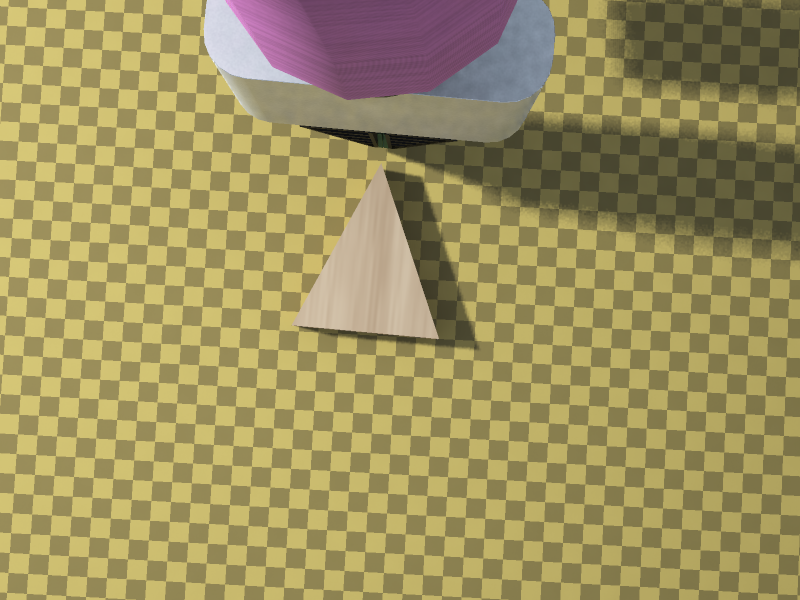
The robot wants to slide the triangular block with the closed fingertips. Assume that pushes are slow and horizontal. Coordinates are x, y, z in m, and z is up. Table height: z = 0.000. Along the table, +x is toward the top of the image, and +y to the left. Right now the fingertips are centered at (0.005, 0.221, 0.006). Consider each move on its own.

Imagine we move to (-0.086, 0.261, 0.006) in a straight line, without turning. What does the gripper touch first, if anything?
The triangular block

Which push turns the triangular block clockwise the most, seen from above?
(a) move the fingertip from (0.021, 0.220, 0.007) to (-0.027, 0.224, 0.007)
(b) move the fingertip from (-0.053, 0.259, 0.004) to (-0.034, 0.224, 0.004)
(b)

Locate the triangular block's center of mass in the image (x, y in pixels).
(371, 276)

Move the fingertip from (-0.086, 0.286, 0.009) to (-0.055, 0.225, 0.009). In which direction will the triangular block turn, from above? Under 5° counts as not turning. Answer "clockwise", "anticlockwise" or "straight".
anticlockwise

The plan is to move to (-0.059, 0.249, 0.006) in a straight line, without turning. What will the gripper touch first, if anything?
The triangular block

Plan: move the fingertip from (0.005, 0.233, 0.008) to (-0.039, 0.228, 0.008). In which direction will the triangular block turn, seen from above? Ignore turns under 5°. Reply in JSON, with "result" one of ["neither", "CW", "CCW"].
{"result": "CW"}

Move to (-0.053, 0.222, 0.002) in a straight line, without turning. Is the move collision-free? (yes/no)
no

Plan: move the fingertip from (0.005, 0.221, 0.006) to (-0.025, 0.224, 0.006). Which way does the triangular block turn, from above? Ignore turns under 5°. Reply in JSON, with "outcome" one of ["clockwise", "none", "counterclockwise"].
{"outcome": "none"}

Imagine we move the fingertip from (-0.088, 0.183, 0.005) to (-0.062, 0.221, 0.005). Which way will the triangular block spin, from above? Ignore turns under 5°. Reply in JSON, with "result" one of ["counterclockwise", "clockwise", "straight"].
{"result": "clockwise"}

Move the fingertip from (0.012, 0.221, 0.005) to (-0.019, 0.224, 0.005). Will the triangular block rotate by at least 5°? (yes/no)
no

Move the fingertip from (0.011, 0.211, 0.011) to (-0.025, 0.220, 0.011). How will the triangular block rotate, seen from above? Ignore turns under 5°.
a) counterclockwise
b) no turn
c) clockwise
a

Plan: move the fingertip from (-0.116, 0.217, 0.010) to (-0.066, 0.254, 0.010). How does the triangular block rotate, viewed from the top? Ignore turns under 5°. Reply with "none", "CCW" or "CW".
CW

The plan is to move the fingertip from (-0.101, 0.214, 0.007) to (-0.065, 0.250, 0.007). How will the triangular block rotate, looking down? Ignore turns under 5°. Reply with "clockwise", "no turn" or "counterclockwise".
clockwise
